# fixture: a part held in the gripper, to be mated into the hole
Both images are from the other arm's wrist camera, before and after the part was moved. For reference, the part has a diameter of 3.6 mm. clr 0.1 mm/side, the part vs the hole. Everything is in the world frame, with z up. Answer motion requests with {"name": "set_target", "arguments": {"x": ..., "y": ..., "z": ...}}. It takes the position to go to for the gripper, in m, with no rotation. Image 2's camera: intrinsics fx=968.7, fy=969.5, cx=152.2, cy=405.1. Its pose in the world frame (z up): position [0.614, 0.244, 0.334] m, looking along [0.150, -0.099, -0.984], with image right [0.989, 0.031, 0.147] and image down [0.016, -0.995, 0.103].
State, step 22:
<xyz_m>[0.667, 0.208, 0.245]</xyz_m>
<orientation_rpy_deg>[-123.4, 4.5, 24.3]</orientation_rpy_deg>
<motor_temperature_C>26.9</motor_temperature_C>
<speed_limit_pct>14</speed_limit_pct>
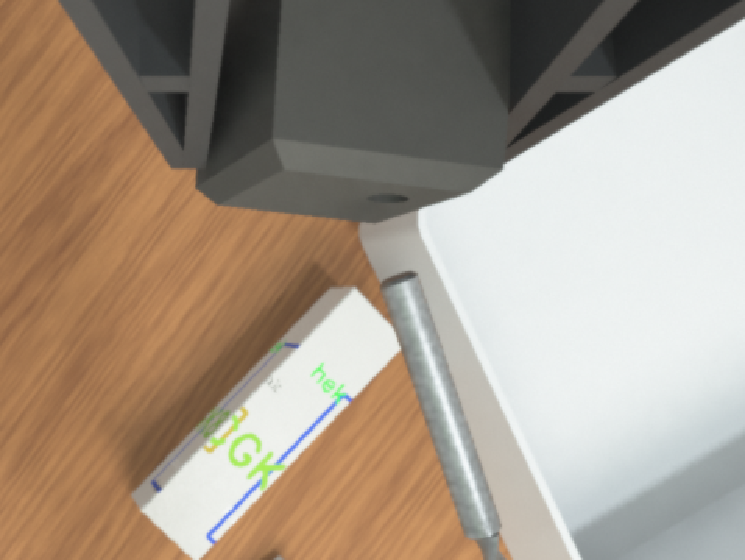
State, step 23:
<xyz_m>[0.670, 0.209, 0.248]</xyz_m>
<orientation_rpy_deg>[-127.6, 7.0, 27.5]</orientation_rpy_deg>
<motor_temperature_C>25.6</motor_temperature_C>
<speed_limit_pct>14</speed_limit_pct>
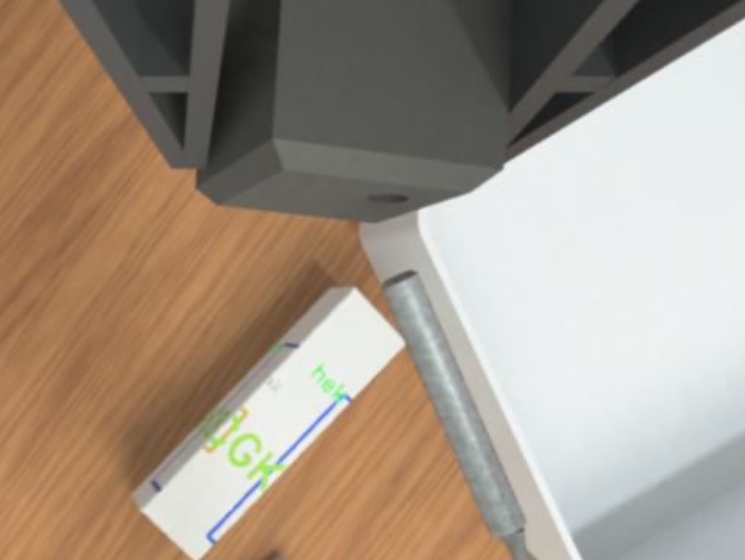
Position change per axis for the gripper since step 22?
[0.003, 0.001, 0.003]
